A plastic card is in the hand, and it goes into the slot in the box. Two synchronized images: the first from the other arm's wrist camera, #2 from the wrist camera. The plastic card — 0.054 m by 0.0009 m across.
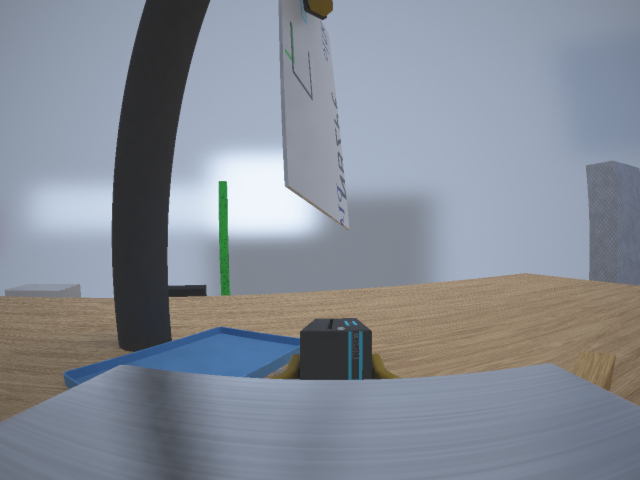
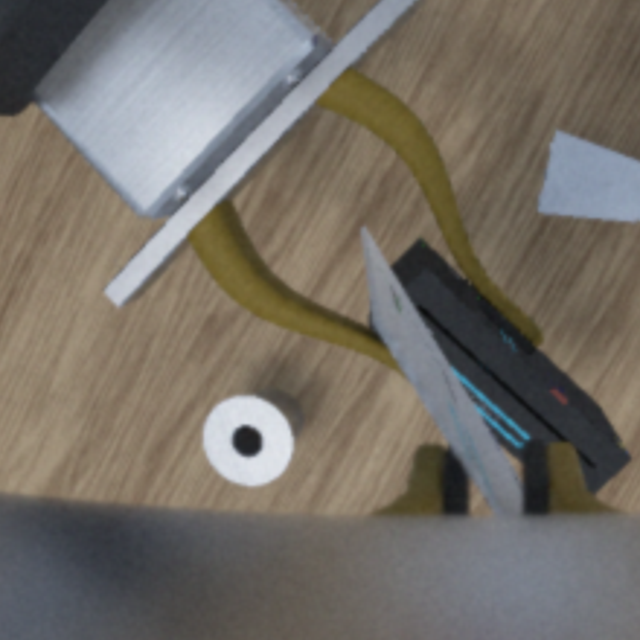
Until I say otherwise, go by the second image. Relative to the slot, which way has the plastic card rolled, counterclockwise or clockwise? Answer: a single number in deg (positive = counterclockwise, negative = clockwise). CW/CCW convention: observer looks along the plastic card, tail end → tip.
-15
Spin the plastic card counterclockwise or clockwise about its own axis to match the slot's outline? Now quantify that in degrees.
counterclockwise, 15°
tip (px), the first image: (325, 213)
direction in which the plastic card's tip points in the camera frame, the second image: [-0.11, 0.00, 0.99]
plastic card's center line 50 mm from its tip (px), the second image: (473, 436)
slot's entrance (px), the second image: (509, 390)
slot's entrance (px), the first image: (330, 322)
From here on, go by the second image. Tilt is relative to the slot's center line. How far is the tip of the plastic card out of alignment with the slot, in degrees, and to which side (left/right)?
3 degrees, left
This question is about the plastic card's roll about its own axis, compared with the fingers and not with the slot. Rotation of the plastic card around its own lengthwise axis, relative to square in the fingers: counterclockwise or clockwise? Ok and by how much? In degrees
counterclockwise, 30°
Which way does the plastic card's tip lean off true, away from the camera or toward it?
Away
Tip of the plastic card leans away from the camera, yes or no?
Yes
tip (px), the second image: (439, 354)
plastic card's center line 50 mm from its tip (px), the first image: (313, 64)
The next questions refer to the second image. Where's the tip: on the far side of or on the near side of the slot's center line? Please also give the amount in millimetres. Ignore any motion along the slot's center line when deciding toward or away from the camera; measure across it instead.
near side, 21.0 mm
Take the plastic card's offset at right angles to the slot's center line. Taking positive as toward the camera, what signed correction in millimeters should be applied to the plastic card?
-21.0 mm
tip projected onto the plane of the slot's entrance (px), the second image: (432, 313)
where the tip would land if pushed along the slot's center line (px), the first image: (325, 328)
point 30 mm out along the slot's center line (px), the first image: (330, 232)
